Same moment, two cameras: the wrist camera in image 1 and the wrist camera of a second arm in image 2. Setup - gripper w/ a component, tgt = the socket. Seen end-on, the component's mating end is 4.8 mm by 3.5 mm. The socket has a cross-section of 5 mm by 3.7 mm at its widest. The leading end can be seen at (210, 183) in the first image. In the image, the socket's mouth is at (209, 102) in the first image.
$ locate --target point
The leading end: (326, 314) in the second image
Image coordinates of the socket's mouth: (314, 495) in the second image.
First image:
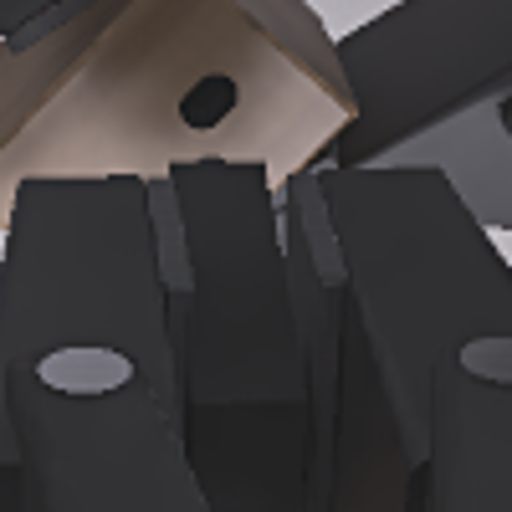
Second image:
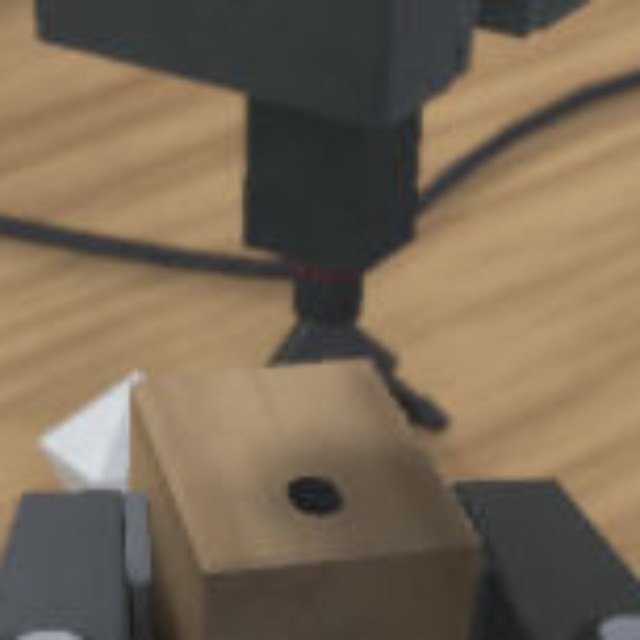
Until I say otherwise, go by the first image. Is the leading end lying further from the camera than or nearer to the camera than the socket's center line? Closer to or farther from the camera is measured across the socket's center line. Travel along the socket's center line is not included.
Further
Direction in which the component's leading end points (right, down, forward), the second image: [0.05, 0.83, 0.56]
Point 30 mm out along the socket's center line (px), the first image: (251, 275)
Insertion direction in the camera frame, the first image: [0.02, -0.50, 0.86]
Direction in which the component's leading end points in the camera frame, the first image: [0.04, -0.57, 0.82]
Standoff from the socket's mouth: 13.3 mm
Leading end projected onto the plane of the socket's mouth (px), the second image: (311, 484)
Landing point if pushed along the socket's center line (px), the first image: (194, 113)
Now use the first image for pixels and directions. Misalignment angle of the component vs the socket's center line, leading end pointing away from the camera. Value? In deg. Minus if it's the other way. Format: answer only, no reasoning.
-4
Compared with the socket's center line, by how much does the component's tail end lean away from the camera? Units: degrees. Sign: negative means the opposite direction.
4
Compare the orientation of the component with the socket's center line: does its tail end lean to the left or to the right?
Left
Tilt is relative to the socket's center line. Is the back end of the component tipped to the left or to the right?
left
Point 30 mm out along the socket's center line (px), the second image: (354, 70)
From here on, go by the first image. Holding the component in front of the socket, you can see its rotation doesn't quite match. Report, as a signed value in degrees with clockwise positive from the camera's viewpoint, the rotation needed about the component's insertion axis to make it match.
+43 degrees
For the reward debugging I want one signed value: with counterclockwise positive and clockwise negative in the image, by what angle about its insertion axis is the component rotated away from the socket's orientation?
43°
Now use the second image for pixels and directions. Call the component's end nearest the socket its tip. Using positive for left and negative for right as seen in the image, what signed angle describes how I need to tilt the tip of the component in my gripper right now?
3°
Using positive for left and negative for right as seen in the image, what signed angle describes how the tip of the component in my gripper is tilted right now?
-3°
